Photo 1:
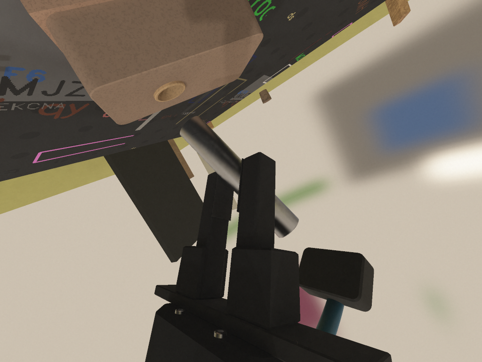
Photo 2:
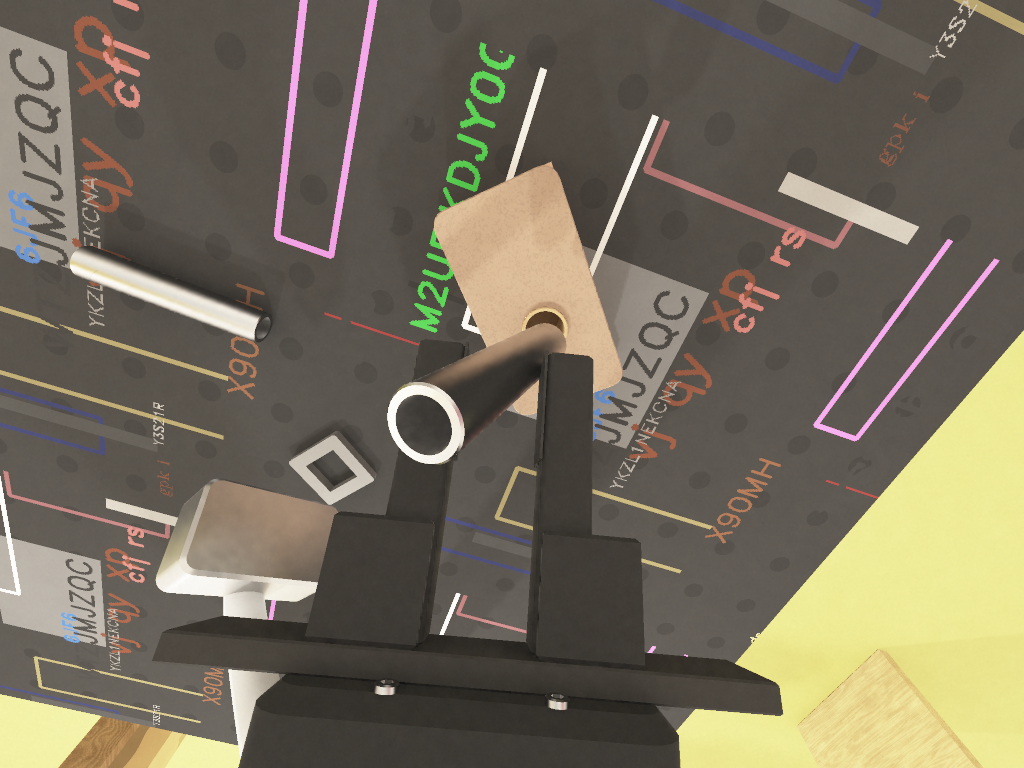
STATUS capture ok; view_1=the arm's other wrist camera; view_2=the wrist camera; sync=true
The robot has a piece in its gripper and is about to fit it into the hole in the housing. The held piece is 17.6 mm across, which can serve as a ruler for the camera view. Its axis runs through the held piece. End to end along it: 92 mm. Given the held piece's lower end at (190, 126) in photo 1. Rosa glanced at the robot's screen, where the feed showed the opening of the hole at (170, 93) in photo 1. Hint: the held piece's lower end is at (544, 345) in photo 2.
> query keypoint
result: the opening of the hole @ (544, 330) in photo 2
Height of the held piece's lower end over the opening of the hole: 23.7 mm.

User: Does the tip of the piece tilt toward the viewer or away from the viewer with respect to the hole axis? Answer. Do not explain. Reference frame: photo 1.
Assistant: Away
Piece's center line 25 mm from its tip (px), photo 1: (216, 153)
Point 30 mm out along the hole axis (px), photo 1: (194, 136)
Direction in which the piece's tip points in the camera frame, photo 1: [-0.69, -0.72, 0.03]
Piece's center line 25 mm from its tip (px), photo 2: (526, 357)
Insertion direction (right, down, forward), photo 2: [0.02, -0.38, 0.92]
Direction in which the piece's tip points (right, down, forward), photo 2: [0.33, -0.26, 0.91]
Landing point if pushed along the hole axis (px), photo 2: (542, 329)
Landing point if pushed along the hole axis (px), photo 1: (171, 92)

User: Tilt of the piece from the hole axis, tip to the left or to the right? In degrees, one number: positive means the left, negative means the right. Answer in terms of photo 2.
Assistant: -16

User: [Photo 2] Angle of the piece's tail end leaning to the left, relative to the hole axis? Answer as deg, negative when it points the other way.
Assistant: 16
